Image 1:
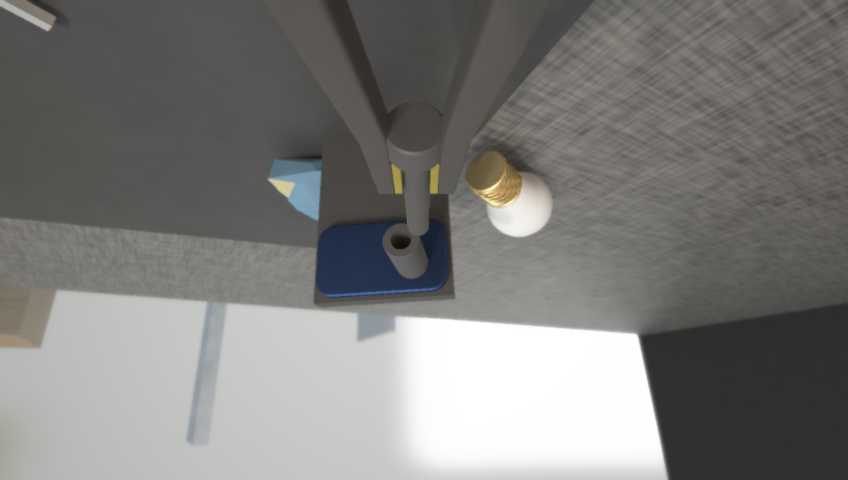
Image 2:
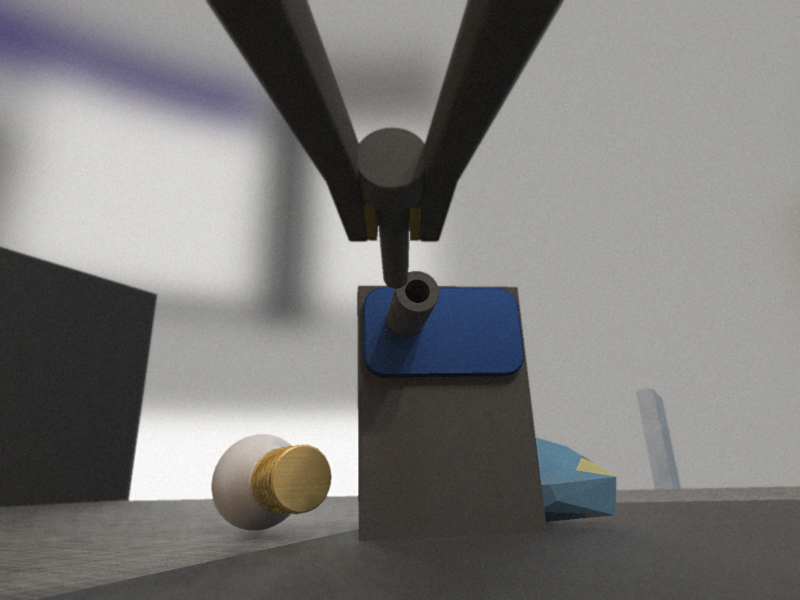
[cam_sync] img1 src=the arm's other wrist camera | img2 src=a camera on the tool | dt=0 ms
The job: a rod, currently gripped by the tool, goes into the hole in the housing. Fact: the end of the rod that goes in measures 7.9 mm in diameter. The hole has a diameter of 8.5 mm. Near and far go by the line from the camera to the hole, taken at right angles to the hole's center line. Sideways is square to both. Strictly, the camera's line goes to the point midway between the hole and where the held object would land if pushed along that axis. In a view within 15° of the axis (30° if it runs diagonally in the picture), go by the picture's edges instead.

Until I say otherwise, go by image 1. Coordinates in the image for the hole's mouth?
(400,239)
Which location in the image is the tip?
(418,225)
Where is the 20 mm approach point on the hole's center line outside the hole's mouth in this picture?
(391,220)
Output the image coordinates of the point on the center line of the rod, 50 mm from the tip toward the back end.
(415,153)
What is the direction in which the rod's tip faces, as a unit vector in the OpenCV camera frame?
[0.00, 0.35, 0.94]
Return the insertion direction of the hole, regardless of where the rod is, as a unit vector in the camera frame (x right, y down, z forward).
[0.12, 0.35, 0.93]
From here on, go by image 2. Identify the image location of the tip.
(395,277)
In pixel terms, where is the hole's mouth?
(417,291)
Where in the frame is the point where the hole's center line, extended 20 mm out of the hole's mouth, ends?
(427,267)
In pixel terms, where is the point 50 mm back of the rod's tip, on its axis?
(392,189)
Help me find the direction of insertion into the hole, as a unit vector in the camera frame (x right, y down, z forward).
[-0.12, 0.34, 0.93]
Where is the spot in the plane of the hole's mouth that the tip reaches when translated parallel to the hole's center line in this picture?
(391,291)
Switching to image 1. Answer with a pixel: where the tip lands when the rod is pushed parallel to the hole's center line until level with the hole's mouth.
(422,237)
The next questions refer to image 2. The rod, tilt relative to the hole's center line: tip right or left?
right
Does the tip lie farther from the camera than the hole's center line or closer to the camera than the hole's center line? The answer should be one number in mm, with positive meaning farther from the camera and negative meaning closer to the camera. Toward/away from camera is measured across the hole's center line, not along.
-3.1
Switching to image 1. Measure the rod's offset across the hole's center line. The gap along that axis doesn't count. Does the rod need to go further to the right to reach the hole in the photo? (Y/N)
N
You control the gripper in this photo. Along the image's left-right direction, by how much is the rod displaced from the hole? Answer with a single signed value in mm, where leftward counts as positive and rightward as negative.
-8.3 mm
